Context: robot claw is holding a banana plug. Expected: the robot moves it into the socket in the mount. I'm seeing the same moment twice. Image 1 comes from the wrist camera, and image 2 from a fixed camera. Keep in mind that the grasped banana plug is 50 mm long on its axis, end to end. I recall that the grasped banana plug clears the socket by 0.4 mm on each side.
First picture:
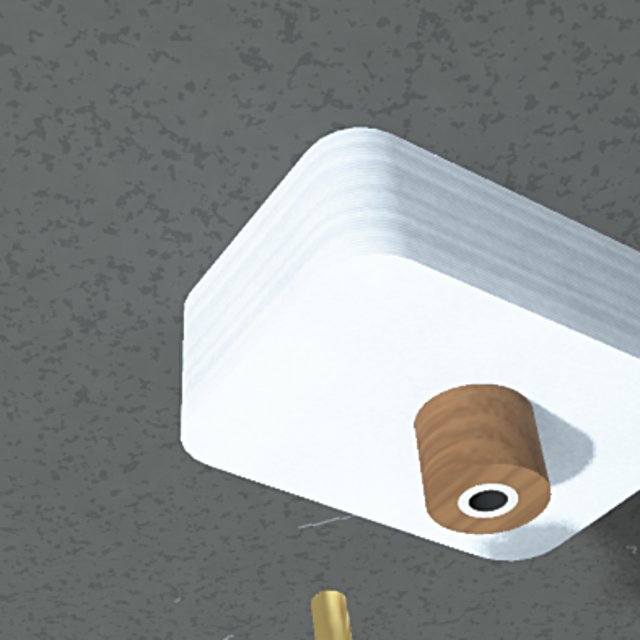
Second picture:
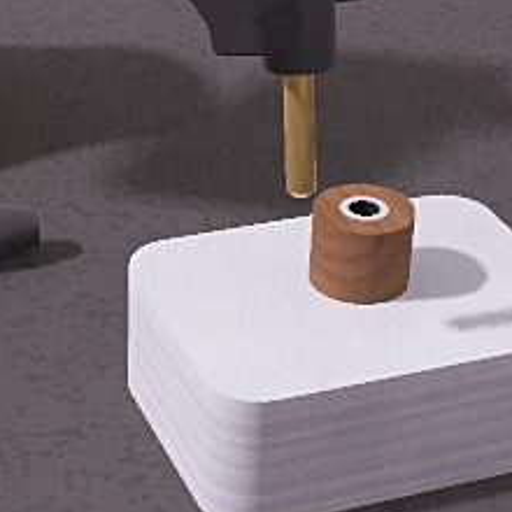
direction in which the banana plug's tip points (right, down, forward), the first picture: [-0.05, -0.61, 0.79]
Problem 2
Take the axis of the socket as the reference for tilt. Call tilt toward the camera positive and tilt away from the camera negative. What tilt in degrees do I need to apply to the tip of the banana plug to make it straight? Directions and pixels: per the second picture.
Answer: -6°
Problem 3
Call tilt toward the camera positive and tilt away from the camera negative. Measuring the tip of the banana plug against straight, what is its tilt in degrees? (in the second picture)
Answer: +6°
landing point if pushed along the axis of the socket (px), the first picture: (321,511)
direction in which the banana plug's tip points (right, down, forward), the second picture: [0.05, 0.91, 0.40]
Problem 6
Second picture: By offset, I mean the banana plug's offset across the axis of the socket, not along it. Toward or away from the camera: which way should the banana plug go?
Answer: Away from the camera
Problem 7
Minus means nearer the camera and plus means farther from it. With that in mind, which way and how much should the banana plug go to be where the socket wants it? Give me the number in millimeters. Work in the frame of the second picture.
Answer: +17.4 mm
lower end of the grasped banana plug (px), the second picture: (301,193)
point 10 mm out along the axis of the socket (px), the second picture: (369,146)
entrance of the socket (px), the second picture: (364,208)
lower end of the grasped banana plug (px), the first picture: (328,597)
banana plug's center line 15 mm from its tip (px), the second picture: (298,85)
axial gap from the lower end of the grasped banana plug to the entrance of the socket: 11.3 mm
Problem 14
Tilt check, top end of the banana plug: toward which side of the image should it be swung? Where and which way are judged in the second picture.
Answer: Right
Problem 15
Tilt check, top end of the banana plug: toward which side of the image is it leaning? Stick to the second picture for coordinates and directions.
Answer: Left
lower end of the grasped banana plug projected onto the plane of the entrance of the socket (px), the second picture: (296,266)
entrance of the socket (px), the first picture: (488,500)
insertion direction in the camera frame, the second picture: [-0.03, 0.86, 0.50]
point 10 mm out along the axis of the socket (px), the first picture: (502,576)
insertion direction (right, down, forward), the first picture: [0.00, -0.71, 0.71]
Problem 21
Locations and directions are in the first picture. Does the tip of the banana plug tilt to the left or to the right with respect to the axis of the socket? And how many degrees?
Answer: 4° left
